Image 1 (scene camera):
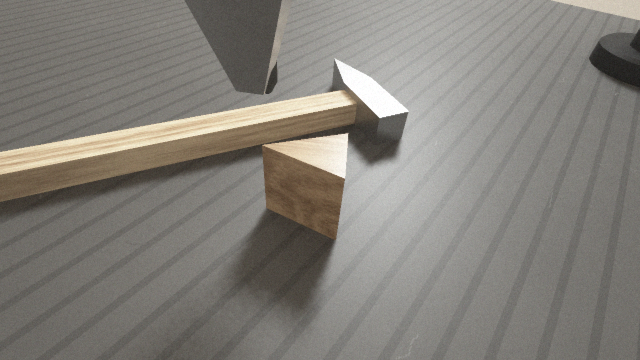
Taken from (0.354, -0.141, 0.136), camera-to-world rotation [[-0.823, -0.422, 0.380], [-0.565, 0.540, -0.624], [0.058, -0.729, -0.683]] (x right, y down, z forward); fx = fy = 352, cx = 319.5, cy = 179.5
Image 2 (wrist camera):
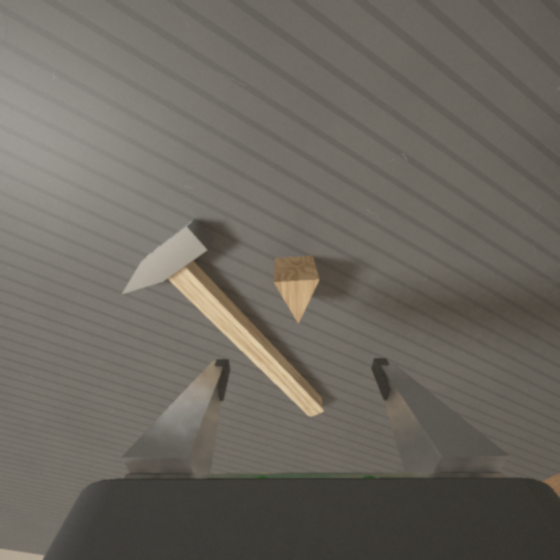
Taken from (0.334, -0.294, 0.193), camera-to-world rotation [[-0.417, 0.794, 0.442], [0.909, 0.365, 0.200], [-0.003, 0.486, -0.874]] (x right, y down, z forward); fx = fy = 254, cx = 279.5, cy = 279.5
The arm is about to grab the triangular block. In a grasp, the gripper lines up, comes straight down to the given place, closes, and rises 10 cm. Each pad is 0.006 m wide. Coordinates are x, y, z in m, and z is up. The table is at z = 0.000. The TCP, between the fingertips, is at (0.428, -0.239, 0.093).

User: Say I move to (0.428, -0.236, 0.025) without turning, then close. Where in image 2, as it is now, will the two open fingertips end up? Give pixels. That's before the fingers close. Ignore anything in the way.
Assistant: (247, 298) and (347, 297)

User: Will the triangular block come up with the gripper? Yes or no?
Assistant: Yes
